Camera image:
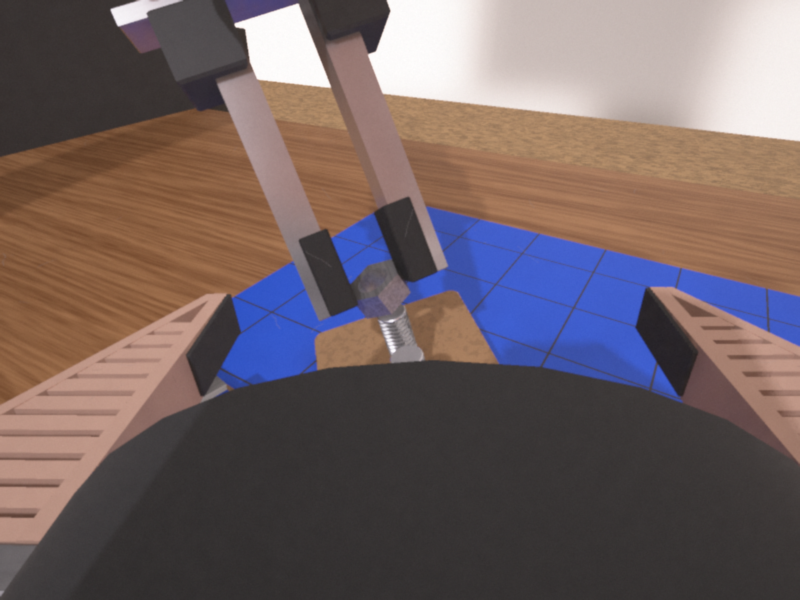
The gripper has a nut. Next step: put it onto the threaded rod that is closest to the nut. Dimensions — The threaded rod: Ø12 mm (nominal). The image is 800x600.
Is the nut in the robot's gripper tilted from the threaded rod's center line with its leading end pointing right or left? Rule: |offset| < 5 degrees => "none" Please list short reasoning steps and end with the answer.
Leading end at [386, 298]
10 mm back along its center line: [372, 280]
If it were straight, that would be at [379, 277]
The difference has a component of 7.4 px left
At about 2.7 px/mm, that's 7.4 / 2.7 = 2.7 mm
Its tail end leans asin(2.7 / 10) = 16° that way, so its leading end points right
Final answer: Right

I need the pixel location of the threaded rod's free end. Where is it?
[390, 311]

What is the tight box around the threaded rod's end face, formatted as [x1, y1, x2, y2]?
[376, 302, 405, 321]

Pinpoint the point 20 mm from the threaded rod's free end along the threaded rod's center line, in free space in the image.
[377, 269]

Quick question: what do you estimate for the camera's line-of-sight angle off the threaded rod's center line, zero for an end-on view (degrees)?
53

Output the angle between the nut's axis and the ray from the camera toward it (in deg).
56

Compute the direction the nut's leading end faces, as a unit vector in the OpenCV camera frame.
[0.49, 0.66, 0.57]

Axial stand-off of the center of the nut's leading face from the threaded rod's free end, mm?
5.8 mm

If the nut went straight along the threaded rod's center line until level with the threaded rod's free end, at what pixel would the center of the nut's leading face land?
[390, 309]

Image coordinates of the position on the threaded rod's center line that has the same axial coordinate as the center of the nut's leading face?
[387, 300]

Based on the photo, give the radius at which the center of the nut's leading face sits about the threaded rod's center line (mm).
1.4
